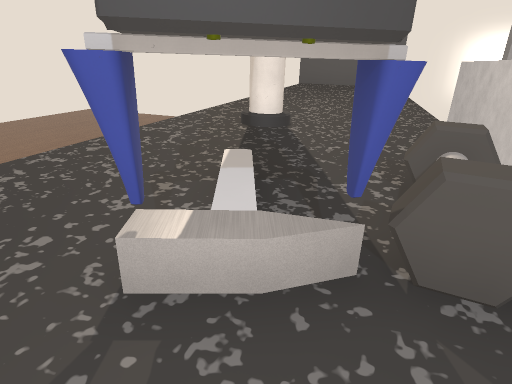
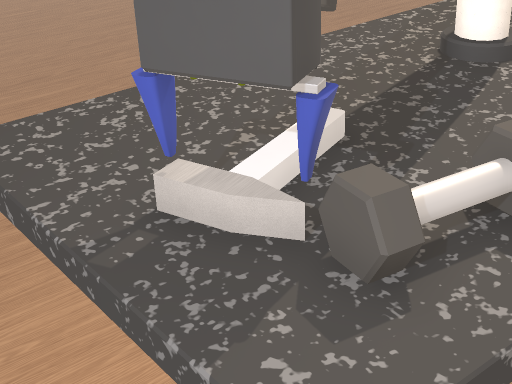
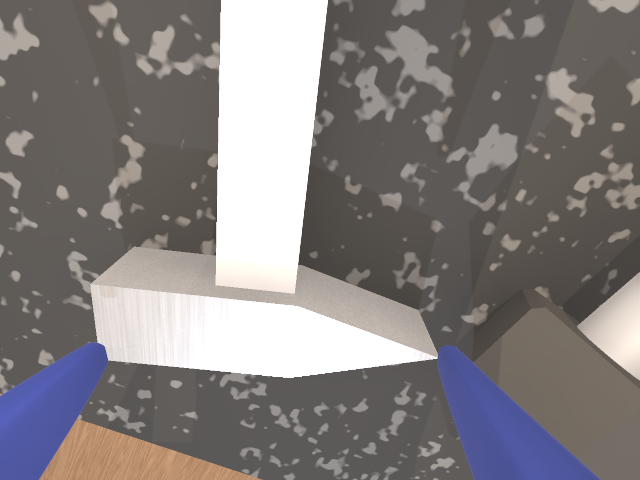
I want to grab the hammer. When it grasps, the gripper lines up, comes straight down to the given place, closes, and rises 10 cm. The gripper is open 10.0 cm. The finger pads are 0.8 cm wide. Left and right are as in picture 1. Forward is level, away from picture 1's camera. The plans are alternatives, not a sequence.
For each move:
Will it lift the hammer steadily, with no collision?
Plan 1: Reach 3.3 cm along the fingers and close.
No
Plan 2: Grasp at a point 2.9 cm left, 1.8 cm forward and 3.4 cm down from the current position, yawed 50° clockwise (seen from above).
No
